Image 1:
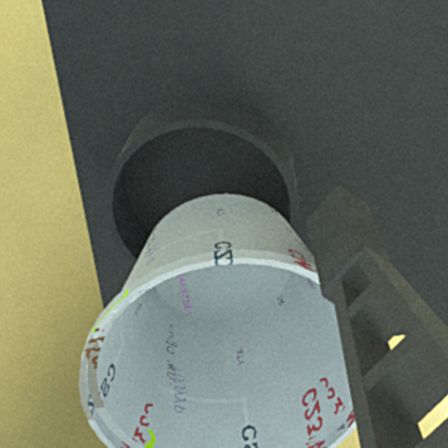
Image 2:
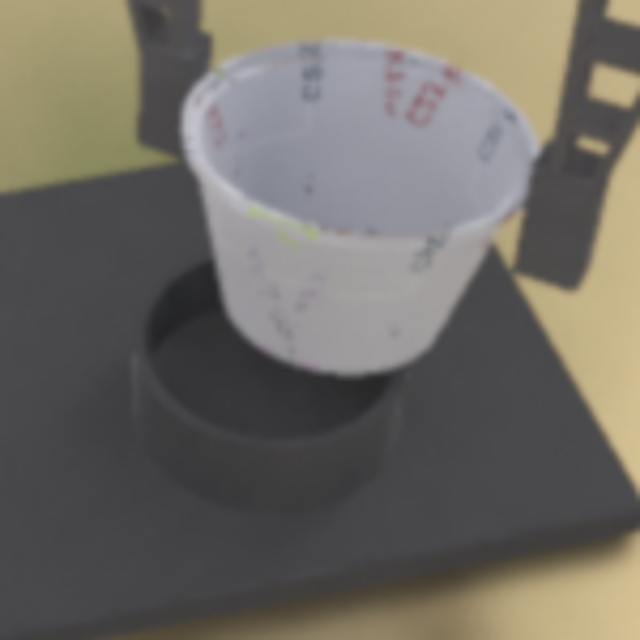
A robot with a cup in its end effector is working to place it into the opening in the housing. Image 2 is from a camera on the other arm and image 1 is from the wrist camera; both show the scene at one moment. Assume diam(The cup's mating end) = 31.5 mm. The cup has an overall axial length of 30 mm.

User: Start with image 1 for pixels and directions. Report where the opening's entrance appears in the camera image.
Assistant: (200, 210)

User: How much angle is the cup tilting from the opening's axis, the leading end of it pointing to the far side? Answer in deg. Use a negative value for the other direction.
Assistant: -3.3

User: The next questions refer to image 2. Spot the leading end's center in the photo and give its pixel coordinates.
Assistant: (331, 301)

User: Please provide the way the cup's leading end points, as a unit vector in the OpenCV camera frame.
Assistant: [0.00, 0.81, 0.59]

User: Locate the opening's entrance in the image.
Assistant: (269, 341)

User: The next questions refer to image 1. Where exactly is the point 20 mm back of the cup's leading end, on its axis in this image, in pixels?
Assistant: (228, 333)

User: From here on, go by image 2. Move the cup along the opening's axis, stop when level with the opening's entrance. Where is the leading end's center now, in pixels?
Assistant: (330, 312)

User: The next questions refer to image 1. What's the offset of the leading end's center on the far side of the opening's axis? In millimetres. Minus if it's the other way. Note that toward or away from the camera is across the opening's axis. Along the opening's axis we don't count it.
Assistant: 9.3

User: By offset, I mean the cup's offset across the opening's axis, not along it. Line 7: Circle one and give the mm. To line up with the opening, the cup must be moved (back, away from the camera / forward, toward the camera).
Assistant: Forward, toward the camera, 9.3 mm

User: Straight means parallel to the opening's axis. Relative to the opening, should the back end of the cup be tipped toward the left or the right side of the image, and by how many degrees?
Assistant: Toward the left side, 7.5 degrees

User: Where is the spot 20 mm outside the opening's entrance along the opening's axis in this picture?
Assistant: (189, 268)

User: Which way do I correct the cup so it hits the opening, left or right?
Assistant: left

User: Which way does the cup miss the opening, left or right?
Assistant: right

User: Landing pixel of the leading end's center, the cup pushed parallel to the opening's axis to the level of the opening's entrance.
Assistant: (222, 253)

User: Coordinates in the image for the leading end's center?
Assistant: (221, 260)

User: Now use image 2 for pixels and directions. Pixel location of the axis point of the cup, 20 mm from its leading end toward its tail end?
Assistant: (349, 192)

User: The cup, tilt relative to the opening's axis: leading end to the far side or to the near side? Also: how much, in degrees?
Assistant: 8.0° to the near side
